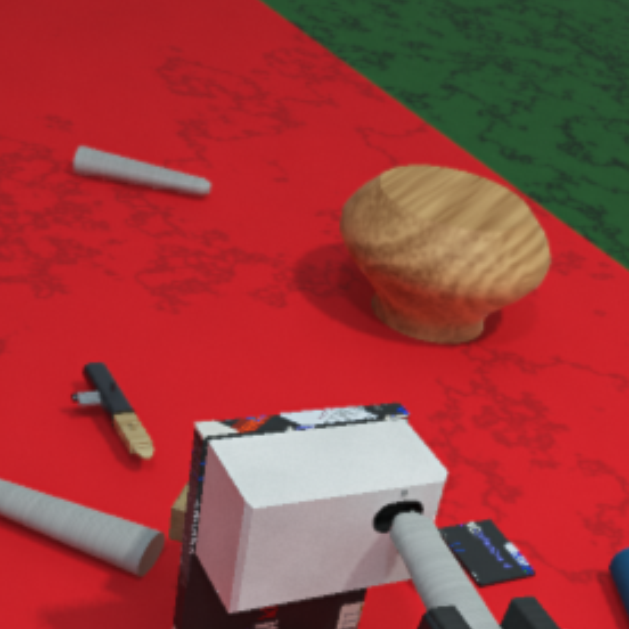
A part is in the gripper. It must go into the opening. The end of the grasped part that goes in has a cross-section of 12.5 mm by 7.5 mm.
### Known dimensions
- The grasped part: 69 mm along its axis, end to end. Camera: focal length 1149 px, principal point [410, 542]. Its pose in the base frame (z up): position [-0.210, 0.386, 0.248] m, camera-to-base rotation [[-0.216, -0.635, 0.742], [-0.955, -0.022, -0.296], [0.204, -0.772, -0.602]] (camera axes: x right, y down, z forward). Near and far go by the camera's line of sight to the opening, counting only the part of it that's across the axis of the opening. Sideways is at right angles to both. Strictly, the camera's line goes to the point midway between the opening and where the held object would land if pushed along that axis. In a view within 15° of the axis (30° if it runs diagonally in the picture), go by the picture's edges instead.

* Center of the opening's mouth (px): [398, 516]
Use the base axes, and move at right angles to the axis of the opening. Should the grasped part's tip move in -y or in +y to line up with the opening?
+y
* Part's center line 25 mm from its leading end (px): [445, 589]
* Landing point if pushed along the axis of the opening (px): [403, 515]
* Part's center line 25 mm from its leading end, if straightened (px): [451, 579]
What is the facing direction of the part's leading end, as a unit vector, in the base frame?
[0.96, 0.23, 0.13]
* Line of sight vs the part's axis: 54°
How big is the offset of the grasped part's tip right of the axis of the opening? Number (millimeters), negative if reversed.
1.2
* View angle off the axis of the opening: 49°
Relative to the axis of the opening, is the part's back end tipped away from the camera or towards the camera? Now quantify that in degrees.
Away, 5°
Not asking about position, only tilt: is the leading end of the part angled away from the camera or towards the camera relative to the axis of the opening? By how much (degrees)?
Towards, 5°
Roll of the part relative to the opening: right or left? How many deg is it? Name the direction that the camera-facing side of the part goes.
Left, 1°
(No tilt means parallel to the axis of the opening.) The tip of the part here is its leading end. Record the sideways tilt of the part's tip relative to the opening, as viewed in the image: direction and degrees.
Right, 6°
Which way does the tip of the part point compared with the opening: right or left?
Right
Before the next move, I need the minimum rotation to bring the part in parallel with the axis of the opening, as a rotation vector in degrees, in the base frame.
[-2, 7, 2]
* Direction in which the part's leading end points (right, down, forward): [-0.40, -0.72, 0.57]
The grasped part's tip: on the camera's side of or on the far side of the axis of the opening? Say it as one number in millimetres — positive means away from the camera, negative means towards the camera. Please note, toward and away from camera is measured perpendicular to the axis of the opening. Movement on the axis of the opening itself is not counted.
1.0
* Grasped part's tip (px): [405, 518]
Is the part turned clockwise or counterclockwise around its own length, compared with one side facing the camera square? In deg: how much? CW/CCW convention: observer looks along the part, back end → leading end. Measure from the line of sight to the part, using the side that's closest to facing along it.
Clockwise, 34°
